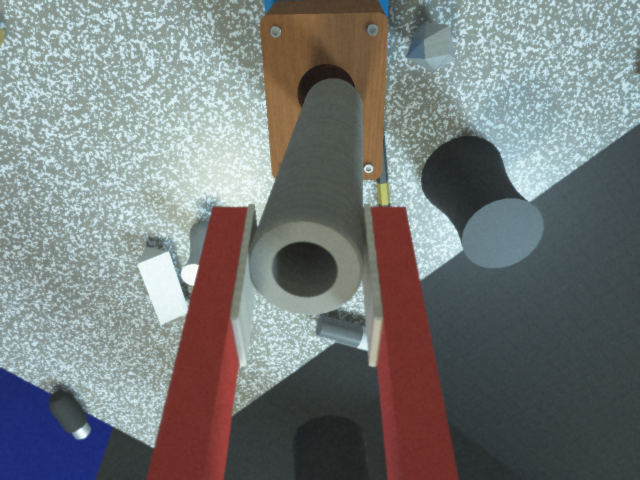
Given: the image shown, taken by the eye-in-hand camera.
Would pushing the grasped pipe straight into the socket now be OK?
No. Tilt the grasped pipe's rear end 2° right and 2° farther from the camera, pivoting on its tip. Shift the grasped pipe 3 mm left and 3 mm closer to the camera. Then slide it straight in.
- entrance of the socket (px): (326, 94)
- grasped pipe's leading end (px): (333, 108)
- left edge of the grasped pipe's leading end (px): (304, 106)
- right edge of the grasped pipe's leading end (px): (362, 110)
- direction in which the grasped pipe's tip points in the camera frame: [0.07, -0.50, 0.86]
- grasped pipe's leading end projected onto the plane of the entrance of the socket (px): (333, 102)
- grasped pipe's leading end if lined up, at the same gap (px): (326, 99)
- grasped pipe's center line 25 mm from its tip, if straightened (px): (332, 132)
